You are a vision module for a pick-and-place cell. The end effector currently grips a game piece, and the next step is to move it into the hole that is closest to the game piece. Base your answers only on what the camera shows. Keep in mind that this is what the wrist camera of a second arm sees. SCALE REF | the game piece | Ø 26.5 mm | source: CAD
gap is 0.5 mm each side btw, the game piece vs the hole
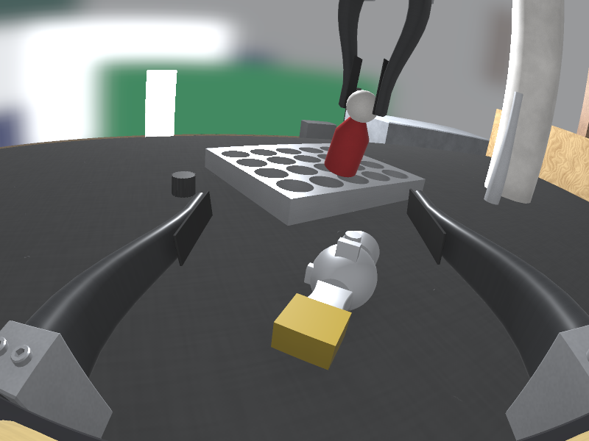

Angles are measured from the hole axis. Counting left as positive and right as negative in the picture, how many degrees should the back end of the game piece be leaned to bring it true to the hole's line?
9.2°
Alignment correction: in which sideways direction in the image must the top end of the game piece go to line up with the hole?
Left
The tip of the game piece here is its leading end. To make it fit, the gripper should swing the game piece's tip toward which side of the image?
Right
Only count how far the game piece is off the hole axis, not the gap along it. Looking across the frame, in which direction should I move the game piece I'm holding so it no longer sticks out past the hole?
To the left.
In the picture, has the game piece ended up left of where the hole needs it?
No
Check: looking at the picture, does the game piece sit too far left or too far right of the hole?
Too far right
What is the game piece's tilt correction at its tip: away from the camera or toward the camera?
The tip needs 13.1° toward the camera.
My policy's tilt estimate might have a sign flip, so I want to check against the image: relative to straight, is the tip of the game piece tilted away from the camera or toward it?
The tip is tilted away from the camera.
